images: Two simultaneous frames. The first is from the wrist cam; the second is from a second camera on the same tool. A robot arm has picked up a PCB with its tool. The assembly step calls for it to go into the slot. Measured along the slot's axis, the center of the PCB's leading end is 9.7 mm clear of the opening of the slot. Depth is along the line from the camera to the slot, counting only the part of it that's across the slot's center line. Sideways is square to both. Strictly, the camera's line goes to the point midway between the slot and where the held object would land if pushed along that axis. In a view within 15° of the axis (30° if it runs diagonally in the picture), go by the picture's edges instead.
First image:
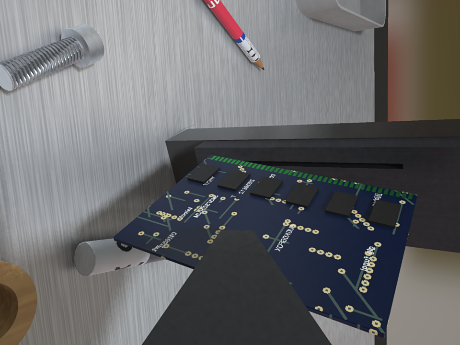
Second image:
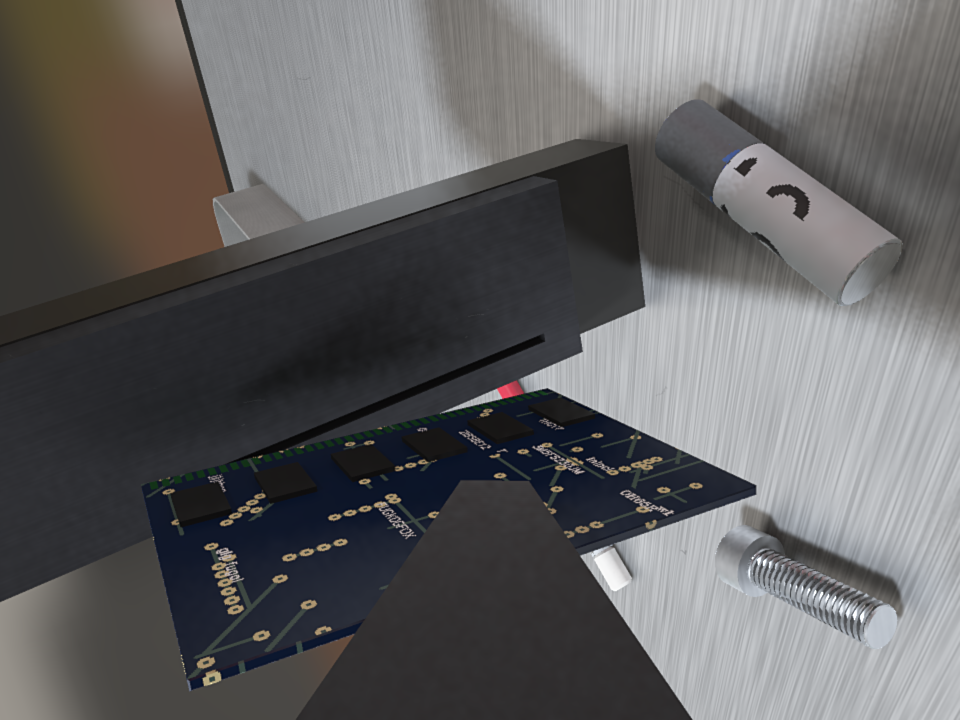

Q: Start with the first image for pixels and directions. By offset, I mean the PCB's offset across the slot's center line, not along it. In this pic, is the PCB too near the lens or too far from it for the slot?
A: Too near
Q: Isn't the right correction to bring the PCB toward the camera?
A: No
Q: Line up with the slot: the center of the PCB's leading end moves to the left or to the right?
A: left
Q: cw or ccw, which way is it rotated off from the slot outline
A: cw
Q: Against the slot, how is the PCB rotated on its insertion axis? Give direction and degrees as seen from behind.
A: Clockwise 10°
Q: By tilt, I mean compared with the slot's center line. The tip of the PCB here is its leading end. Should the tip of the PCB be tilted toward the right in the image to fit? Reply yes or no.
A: yes
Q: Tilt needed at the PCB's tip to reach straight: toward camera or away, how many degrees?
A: Away, 3°
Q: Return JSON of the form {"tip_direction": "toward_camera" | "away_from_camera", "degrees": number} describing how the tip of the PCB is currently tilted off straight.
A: {"tip_direction": "toward_camera", "degrees": 3}
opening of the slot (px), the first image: (294, 164)
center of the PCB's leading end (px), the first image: (301, 173)
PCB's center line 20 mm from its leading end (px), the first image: (282, 199)
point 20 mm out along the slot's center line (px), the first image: (275, 183)
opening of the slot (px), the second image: (378, 405)
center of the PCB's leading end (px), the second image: (366, 434)
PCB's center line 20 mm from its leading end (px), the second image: (403, 467)
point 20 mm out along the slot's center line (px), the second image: (416, 440)
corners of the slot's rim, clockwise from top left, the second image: (185, 480), (538, 335), (540, 343), (189, 489)
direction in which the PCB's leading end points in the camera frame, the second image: [-0.45, -0.21, 0.87]
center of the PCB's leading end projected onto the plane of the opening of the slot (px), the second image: (350, 417)
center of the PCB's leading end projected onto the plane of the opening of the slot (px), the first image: (309, 164)
